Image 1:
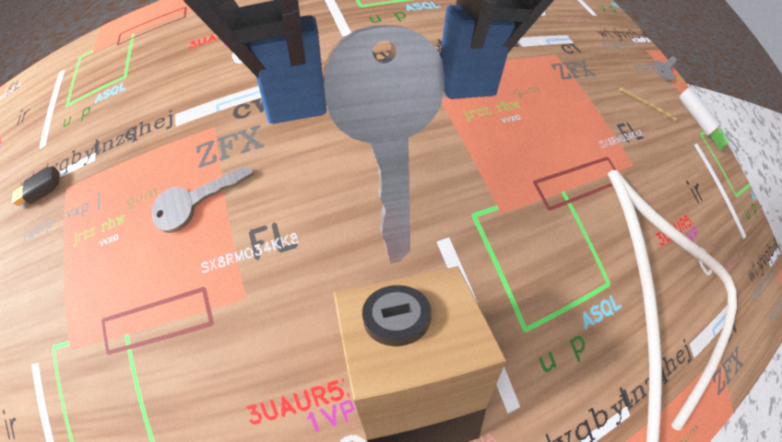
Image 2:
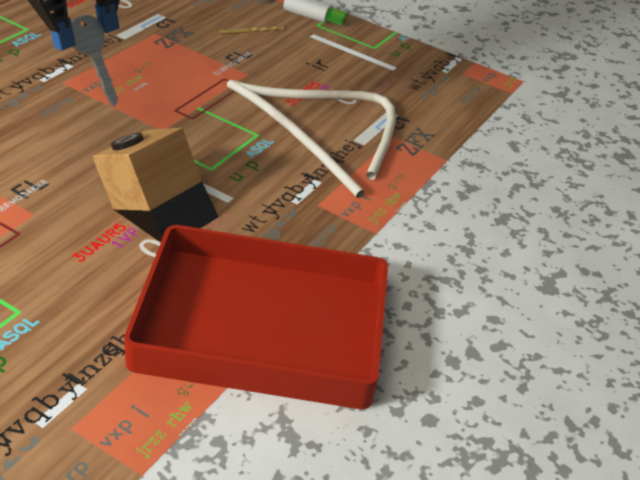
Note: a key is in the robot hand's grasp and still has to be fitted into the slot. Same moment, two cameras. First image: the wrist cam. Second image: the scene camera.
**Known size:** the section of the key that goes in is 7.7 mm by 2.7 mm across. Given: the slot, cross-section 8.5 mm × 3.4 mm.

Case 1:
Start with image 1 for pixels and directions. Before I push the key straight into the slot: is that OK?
Yes. It's lined up and straight, so push it straight in.
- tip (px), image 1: (393, 259)
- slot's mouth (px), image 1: (396, 310)
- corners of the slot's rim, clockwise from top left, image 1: (380, 309), (409, 303), (412, 312), (383, 318)
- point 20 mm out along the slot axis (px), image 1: (393, 260)
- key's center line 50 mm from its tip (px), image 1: (381, 45)
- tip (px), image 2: (113, 105)
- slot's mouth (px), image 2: (126, 138)
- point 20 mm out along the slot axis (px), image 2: (114, 106)
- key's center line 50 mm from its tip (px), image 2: (81, 22)
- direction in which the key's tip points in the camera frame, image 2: [0.28, 0.89, 0.35]
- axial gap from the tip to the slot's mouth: 20.6 mm
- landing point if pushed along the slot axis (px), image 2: (126, 138)
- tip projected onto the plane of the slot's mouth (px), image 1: (396, 310)
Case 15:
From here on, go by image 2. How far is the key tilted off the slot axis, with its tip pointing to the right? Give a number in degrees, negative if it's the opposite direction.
0
